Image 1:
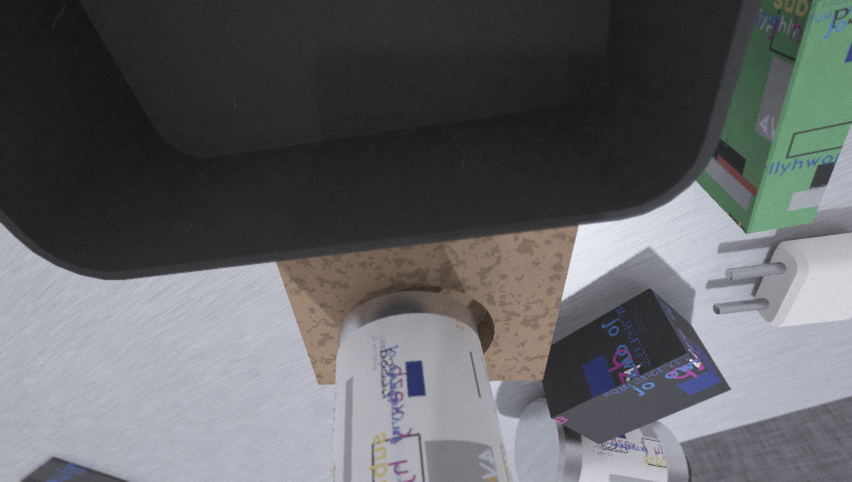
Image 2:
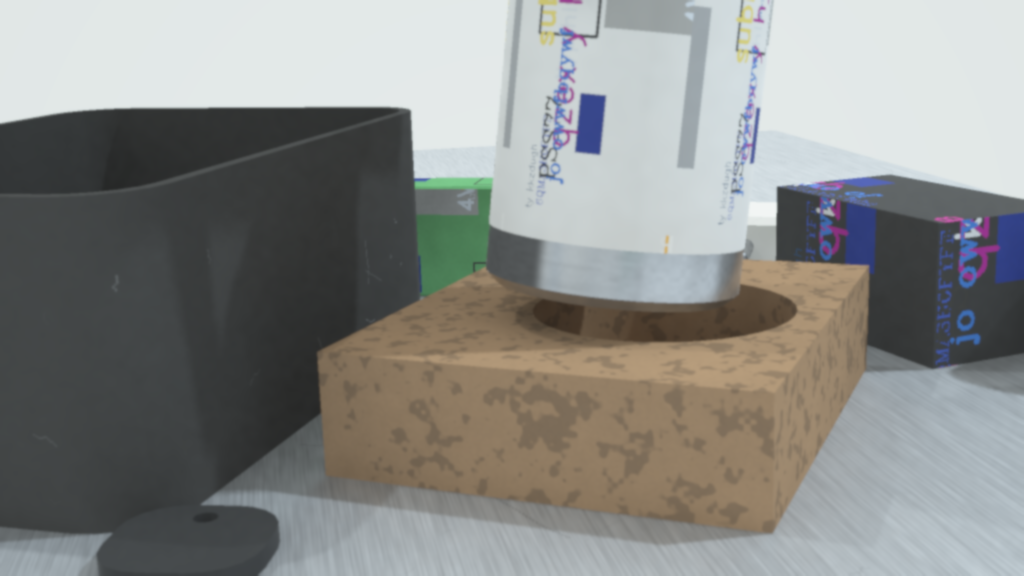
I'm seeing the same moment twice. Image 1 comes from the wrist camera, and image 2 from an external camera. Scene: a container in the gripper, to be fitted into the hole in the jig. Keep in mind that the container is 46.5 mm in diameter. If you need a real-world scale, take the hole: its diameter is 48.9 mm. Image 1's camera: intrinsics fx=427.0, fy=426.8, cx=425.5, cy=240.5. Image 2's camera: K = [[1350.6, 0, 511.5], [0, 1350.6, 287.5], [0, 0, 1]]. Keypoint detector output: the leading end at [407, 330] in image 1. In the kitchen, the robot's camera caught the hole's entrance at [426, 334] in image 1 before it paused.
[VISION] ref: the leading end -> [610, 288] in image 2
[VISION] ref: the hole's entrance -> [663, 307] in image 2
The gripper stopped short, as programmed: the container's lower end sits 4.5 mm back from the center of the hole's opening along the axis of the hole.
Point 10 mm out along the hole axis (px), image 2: [663, 255]
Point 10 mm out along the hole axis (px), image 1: [426, 357]
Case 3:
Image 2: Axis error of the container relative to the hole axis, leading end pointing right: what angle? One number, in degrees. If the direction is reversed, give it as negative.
-7
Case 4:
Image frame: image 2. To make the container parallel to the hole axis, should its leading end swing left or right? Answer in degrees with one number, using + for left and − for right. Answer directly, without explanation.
-7
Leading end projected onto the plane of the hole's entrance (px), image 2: [610, 312]
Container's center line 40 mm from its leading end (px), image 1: [418, 452]
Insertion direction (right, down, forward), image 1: [0.00, -0.63, 0.78]
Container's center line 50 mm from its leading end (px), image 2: [638, 12]
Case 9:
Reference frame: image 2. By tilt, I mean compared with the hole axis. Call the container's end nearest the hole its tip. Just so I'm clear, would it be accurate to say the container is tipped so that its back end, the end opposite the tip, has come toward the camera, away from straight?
No
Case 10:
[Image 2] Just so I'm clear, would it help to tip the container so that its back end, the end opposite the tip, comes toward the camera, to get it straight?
Yes
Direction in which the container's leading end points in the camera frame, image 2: [-0.09, 0.98, 0.16]
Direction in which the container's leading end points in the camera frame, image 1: [-0.11, -0.69, 0.72]
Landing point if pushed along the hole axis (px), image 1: [407, 320]
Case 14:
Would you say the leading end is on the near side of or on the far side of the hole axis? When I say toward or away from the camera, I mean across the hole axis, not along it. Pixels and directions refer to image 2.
Near side
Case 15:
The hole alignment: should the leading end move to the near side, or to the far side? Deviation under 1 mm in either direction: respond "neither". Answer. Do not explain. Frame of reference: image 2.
Far side
